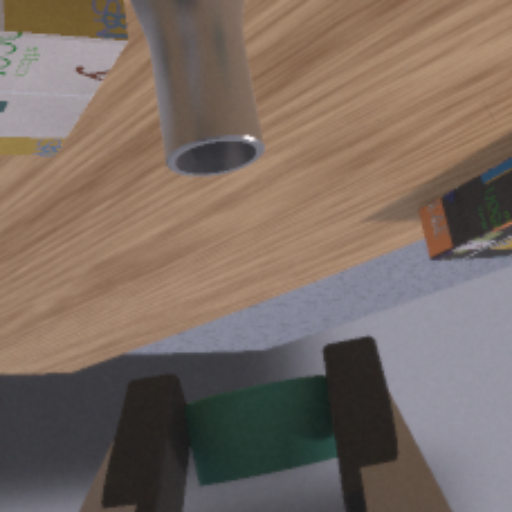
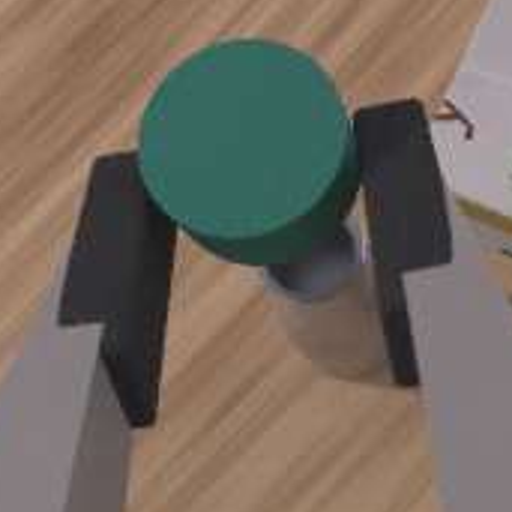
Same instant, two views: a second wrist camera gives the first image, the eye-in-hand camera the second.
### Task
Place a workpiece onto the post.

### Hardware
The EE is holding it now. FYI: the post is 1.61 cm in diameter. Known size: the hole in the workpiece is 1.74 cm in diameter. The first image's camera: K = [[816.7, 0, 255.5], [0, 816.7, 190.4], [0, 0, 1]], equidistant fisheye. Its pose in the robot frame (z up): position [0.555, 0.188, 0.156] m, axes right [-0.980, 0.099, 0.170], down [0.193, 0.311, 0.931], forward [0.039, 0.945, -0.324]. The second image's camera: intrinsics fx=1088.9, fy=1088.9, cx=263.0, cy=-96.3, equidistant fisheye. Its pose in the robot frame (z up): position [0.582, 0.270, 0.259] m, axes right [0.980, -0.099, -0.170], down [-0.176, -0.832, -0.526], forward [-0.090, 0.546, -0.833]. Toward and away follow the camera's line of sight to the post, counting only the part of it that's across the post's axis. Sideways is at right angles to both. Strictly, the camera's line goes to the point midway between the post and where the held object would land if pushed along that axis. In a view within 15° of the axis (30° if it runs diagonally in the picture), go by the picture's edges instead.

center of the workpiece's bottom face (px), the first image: (255, 391)
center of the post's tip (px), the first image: (215, 158)
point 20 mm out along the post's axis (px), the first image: (236, 278)
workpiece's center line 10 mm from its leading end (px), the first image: (269, 457)
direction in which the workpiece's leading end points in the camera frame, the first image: [-0.21, -0.93, 0.31]
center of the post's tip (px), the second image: (308, 250)
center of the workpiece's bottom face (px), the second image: (264, 172)
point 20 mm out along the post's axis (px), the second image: (287, 212)
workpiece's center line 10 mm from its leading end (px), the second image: (244, 142)
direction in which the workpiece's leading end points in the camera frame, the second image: [0.21, 0.54, 0.82]
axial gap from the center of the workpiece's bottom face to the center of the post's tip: 37.7 mm
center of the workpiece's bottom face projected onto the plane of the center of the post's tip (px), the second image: (309, 252)
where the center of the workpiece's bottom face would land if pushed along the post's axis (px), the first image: (215, 157)

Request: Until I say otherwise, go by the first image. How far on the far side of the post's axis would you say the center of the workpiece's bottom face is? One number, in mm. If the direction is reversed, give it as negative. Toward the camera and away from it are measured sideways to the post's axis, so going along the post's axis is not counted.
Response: -0.4

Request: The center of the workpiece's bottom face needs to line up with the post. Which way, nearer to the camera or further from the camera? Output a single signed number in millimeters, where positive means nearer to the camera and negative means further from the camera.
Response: -0.4

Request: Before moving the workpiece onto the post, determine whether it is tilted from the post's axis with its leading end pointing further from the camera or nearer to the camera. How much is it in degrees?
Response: nearer, 1°

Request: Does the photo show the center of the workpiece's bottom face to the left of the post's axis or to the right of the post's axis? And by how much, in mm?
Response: left, 0.1 mm
